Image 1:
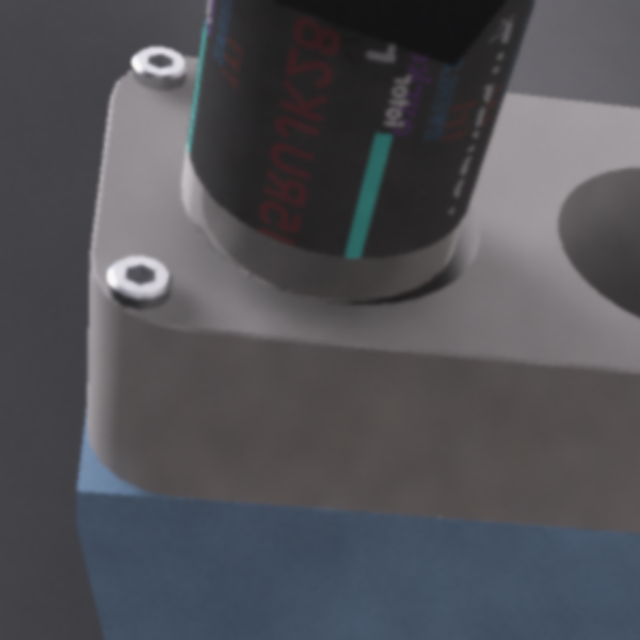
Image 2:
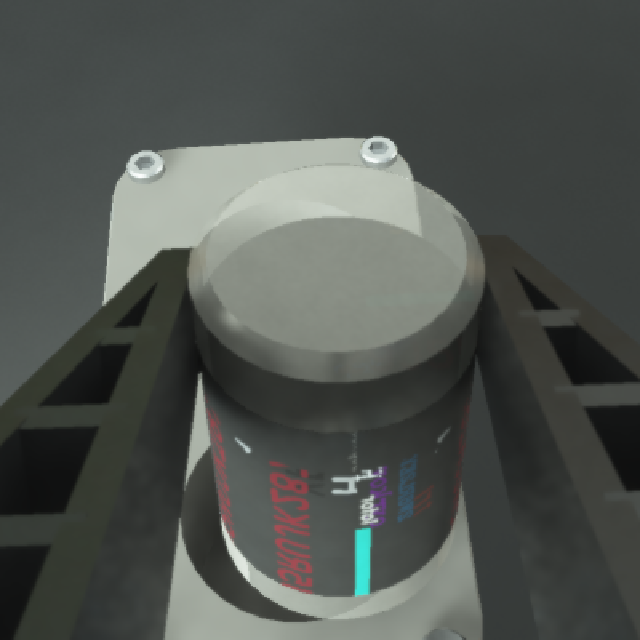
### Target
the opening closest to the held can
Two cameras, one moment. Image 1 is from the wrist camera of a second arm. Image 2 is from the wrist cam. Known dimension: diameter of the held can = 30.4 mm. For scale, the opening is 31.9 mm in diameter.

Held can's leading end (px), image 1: (318, 219)
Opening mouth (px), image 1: (342, 212)
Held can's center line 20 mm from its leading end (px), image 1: (355, 58)
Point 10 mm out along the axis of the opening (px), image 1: (355, 136)
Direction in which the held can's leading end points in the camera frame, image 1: [-0.20, 0.61, 0.76]
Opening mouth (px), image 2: (298, 507)
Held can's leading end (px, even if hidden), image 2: (338, 516)
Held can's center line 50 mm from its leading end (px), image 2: (336, 251)
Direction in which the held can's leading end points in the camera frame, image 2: [0.02, 0.72, 0.69]
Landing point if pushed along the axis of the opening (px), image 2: (339, 526)
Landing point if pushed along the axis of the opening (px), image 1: (315, 238)
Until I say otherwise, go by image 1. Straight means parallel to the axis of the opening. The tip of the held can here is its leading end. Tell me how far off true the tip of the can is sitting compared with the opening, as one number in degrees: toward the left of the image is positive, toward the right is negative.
3.1°
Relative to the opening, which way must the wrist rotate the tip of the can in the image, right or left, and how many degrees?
Right, 3.1 degrees
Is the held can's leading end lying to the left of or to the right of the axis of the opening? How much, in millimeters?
Left, 2 mm
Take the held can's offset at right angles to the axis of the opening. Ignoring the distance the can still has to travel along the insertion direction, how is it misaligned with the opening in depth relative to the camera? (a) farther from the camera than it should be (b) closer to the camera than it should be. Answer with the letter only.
b
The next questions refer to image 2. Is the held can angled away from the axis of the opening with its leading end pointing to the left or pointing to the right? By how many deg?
Left, 1.1 degrees
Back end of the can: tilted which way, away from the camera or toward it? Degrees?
Away from the camera, 2.9°
